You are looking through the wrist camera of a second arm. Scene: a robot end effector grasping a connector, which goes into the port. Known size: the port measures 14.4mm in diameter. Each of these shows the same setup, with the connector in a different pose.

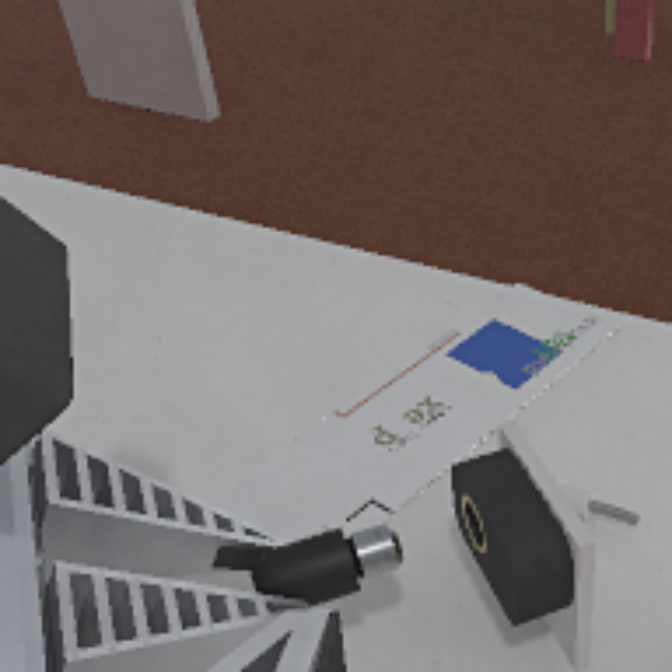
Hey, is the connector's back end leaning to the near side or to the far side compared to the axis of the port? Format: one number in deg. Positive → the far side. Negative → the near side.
2

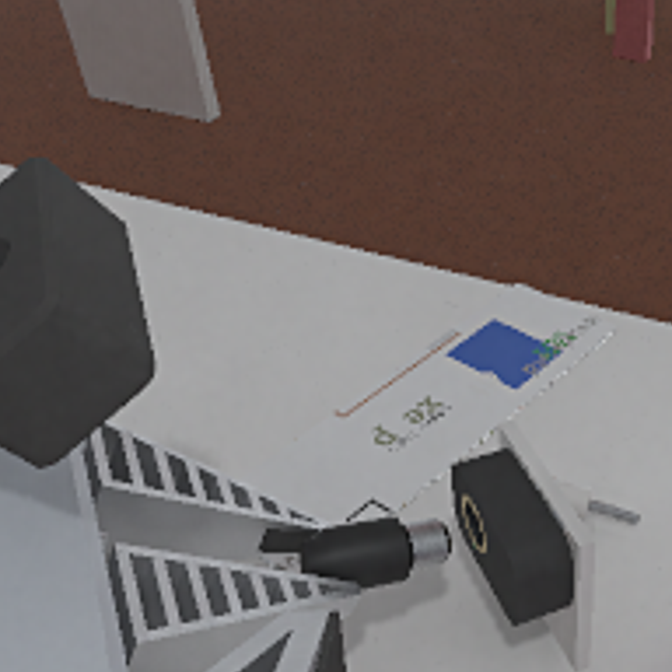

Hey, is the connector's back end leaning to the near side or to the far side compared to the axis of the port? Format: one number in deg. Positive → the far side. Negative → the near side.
-8

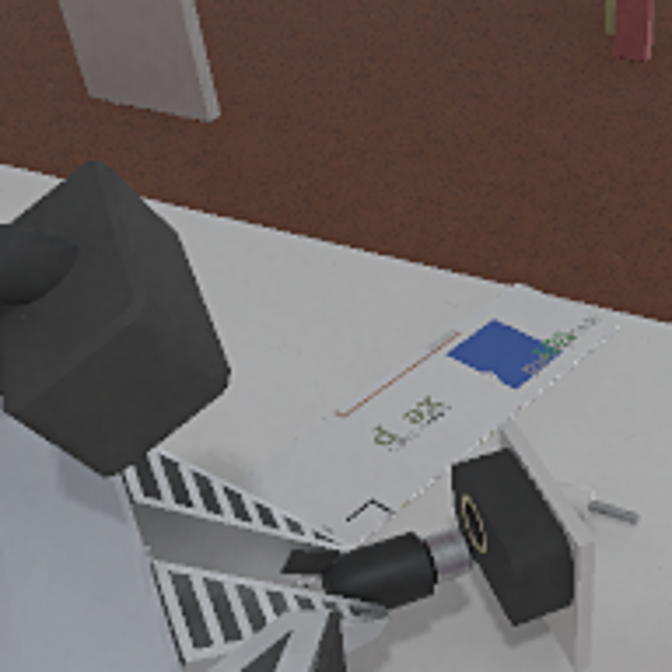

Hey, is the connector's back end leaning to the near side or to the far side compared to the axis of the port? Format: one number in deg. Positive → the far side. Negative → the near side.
-4

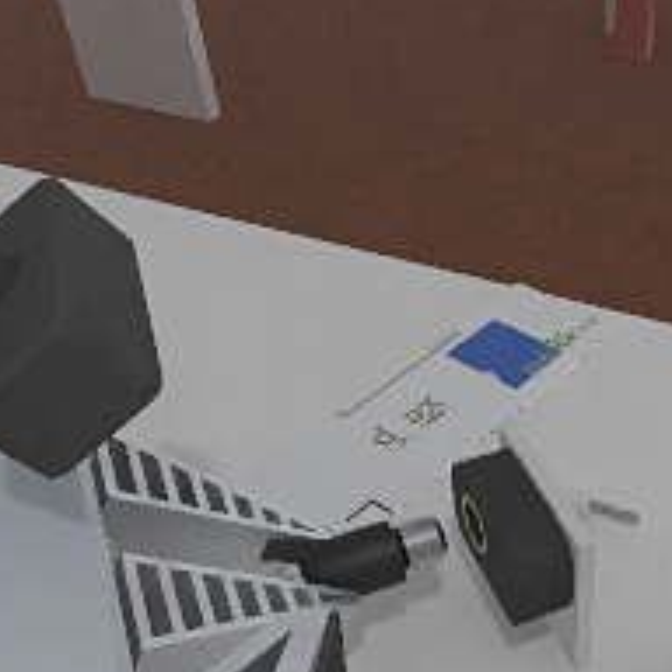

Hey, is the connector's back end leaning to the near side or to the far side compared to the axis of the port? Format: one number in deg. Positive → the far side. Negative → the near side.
0

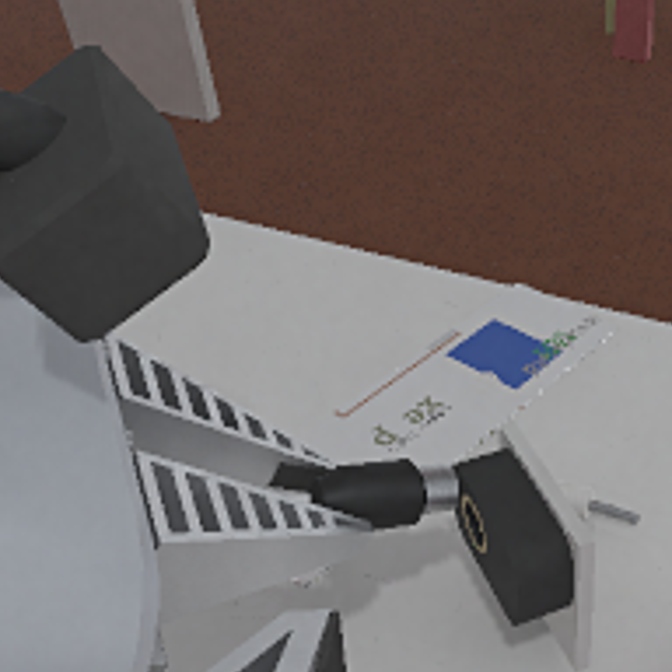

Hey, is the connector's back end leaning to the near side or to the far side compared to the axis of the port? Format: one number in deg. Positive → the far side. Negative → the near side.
-14

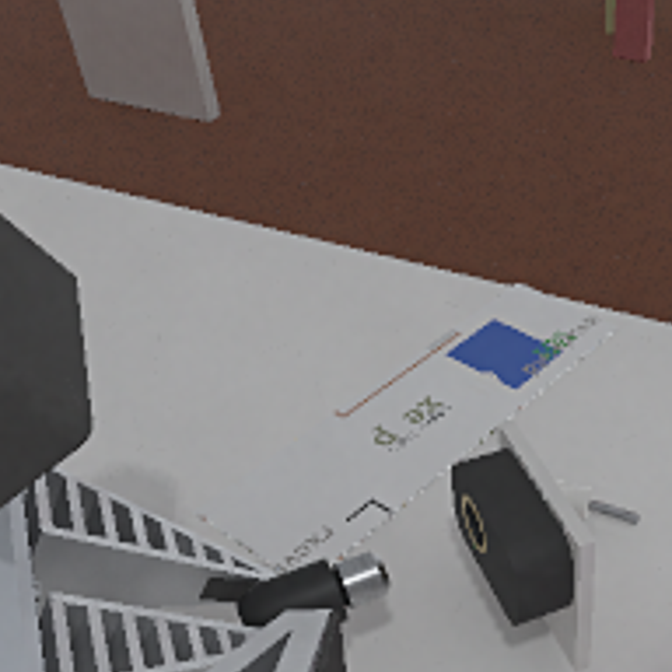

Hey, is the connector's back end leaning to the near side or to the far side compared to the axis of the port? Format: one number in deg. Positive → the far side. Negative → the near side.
2

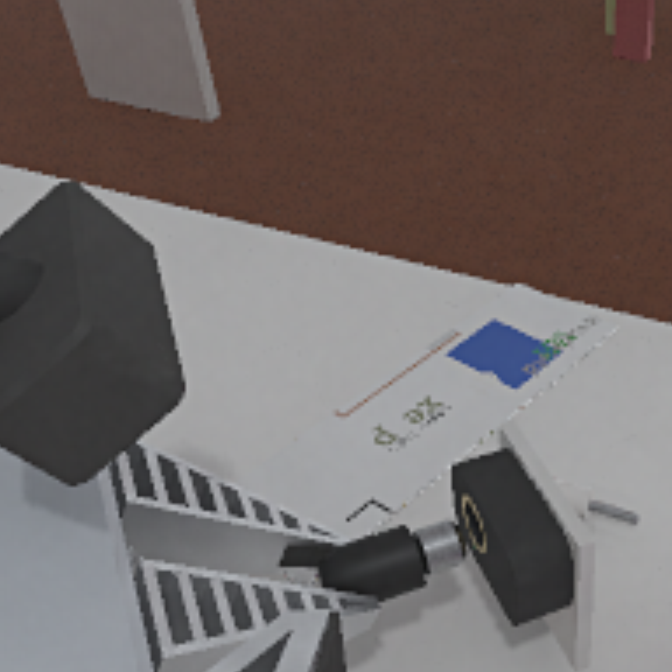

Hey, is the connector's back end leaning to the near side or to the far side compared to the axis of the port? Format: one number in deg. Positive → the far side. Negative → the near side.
0

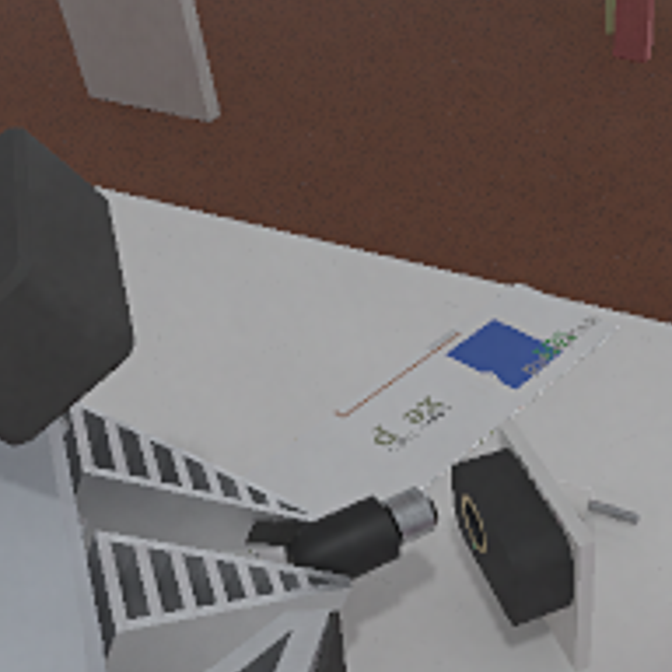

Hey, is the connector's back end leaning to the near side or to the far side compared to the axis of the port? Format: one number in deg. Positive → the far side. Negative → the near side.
-6
